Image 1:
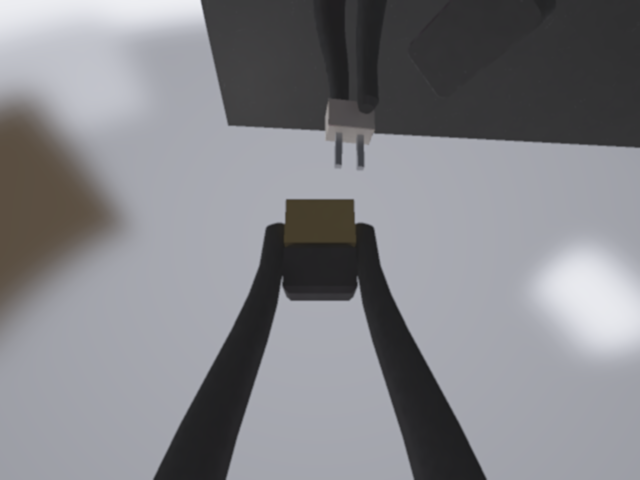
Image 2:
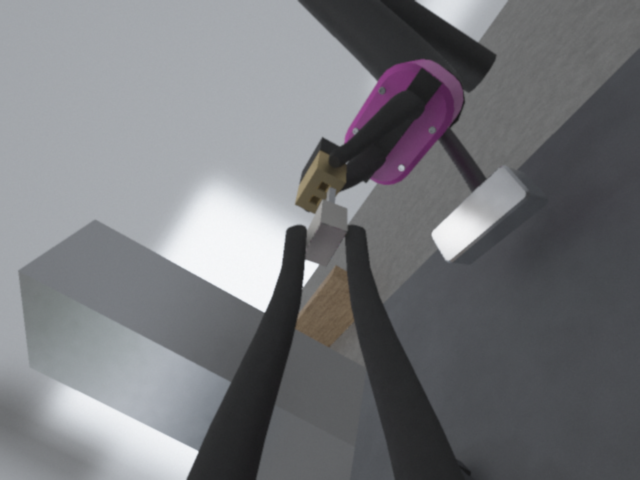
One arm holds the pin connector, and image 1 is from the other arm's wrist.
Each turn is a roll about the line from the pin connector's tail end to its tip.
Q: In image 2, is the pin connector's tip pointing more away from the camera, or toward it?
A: Away
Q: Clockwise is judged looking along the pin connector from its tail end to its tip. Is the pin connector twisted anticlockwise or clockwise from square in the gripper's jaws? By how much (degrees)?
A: Clockwise, 23°
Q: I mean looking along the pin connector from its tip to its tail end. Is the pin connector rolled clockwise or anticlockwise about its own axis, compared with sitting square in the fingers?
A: Anticlockwise
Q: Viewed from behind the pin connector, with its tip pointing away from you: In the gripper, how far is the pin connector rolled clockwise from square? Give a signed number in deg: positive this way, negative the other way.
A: 23
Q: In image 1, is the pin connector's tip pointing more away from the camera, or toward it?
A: Toward
